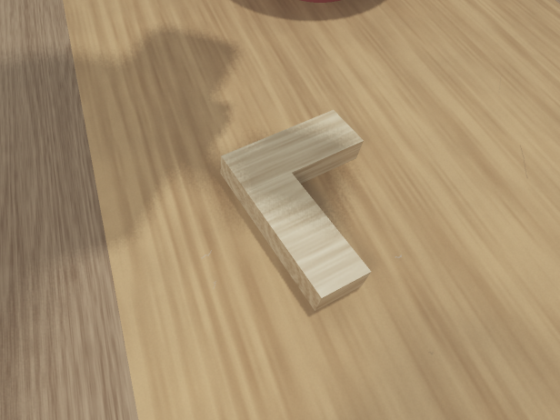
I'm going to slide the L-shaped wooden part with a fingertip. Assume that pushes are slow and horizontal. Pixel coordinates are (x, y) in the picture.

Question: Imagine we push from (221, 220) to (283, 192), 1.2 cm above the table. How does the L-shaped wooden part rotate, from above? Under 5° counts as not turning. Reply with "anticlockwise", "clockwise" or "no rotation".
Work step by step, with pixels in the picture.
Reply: In the picture, it goes mostly right.
The center of mass is at (295, 191). Projected to the push's height, it's at (297, 187).
The push's line passes through the center of mass.
Pushing right, through the center of mass, slides it with almost no turn.
Answer: no rotation
